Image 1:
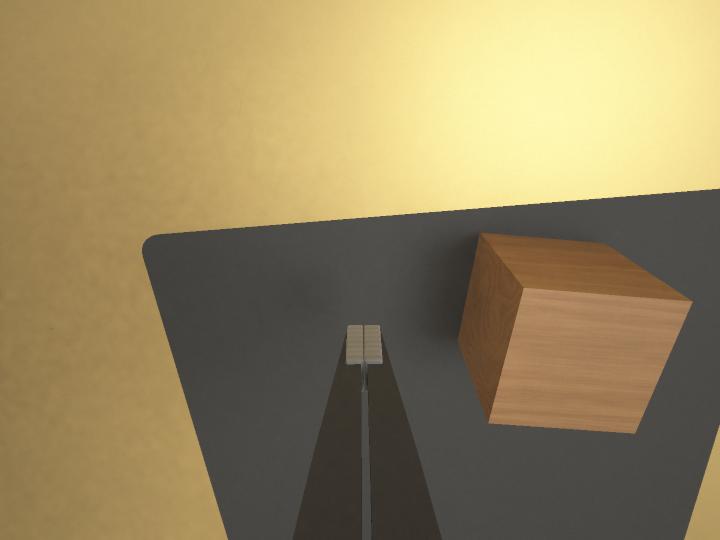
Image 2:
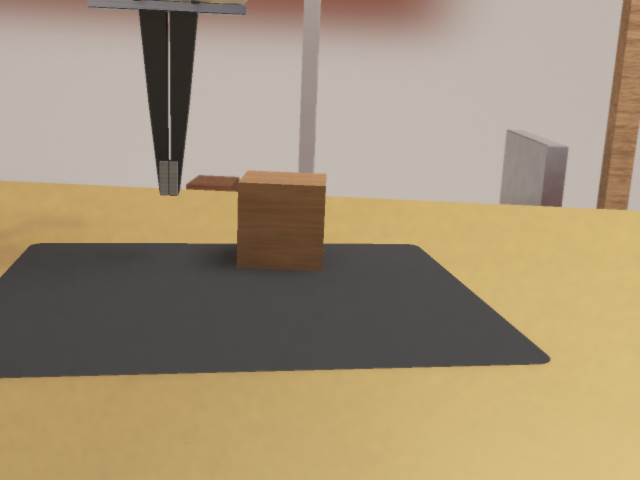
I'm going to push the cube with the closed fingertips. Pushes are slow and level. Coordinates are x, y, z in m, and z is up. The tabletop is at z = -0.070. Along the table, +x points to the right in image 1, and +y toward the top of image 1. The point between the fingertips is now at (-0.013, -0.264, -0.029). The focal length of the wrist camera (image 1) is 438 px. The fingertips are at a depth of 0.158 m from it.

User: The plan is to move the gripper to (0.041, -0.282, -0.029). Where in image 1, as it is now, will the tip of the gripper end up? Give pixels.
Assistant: (506, 379)

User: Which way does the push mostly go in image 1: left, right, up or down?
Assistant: right

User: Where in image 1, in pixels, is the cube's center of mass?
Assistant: (551, 325)

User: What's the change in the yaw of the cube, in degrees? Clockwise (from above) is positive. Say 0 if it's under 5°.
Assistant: -17
